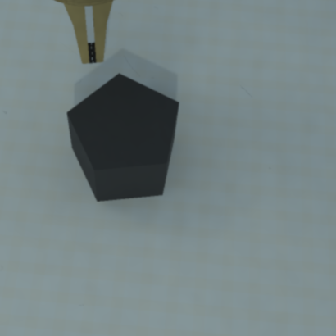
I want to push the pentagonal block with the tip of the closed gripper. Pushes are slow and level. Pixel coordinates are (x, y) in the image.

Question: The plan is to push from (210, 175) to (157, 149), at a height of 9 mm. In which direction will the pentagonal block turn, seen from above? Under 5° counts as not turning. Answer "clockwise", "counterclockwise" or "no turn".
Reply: counterclockwise
